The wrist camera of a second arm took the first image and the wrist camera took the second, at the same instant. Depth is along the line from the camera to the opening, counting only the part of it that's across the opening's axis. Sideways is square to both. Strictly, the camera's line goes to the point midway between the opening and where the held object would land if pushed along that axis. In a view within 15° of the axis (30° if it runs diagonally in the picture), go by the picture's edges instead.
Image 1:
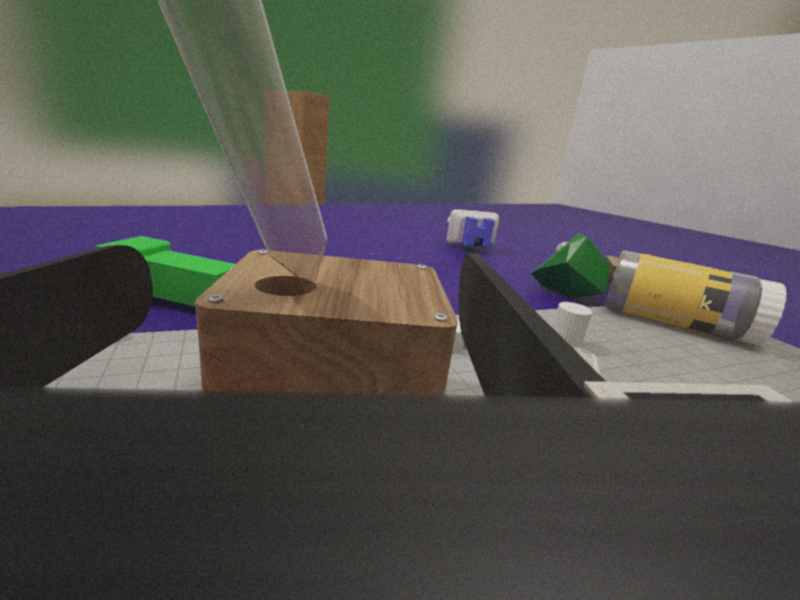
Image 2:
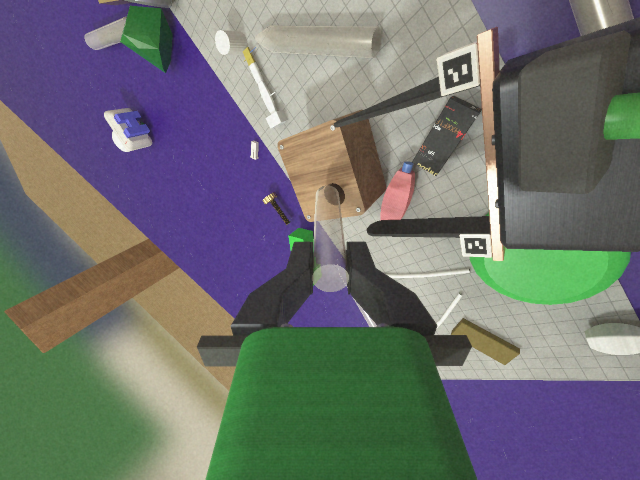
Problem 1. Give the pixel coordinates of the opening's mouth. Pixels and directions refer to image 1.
(286, 285)
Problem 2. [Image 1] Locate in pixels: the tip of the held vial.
(310, 279)
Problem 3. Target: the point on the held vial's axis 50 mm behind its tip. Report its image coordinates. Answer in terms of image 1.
(263, 146)
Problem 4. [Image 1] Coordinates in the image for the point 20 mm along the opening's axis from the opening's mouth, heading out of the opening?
(286, 227)
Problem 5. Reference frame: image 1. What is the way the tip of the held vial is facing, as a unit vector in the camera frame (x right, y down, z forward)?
[0.07, 0.65, 0.76]
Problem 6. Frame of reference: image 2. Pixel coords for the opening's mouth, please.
(334, 194)
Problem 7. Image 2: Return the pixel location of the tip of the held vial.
(326, 187)
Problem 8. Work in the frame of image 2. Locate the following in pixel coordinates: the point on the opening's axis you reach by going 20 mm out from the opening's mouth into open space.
(322, 203)
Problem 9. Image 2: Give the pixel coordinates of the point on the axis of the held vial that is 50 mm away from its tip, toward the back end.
(328, 216)
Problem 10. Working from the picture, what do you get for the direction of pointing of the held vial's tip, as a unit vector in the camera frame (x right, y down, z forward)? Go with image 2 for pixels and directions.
[0.00, -0.57, 0.82]
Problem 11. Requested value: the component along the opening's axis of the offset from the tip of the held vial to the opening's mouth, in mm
1.4 mm
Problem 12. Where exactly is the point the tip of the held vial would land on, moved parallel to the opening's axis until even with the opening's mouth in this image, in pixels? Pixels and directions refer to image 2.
(327, 187)
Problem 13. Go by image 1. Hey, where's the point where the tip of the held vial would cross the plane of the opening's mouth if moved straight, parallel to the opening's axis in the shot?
(310, 283)
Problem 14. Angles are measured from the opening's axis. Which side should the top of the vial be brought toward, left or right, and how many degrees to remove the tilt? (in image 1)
Right, 16°
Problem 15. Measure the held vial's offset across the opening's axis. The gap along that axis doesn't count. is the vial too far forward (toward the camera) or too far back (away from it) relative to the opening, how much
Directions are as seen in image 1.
too far back, 2.8 mm
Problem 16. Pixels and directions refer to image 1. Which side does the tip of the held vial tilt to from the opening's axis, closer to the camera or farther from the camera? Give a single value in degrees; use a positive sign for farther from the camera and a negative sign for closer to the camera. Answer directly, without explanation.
26
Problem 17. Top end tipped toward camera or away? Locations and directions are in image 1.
toward
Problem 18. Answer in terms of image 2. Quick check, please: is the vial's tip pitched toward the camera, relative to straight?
No
